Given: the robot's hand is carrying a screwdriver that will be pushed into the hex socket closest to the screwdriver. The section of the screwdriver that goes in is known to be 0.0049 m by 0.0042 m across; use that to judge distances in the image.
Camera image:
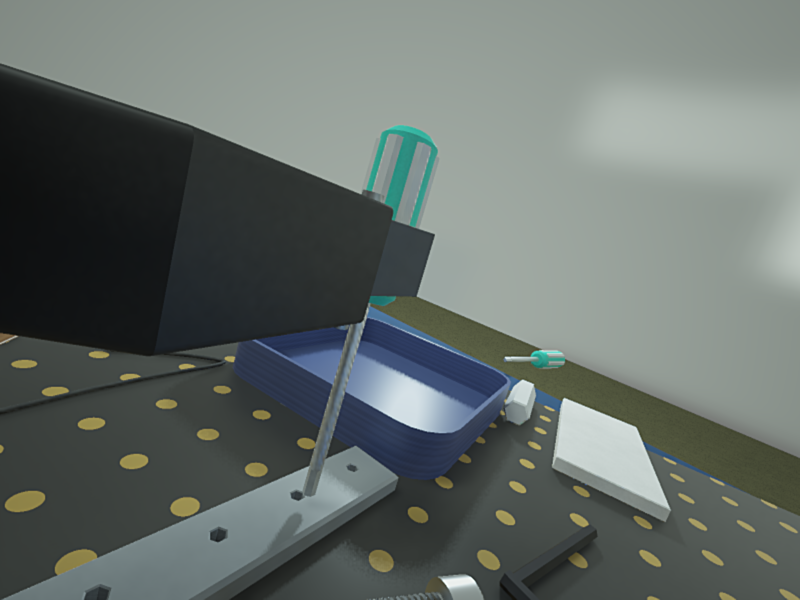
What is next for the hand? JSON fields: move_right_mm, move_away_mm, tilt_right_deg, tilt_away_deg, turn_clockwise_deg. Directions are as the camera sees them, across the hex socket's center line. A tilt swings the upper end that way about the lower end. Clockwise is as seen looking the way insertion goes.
{"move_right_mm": -3.7, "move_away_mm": 2.9, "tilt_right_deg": -1, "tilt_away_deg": -7, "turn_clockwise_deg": 0}

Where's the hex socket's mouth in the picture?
(297, 495)

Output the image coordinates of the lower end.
(308, 493)

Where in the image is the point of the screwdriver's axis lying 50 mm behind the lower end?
(346, 361)

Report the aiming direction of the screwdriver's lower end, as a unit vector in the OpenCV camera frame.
[-0.28, 0.96, 0.04]

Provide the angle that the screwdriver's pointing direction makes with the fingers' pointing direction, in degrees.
96°

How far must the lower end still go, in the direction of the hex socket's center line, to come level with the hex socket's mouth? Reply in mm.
3.7 mm

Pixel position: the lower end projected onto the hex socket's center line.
(299, 486)

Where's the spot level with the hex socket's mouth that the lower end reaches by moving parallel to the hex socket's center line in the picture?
(306, 502)
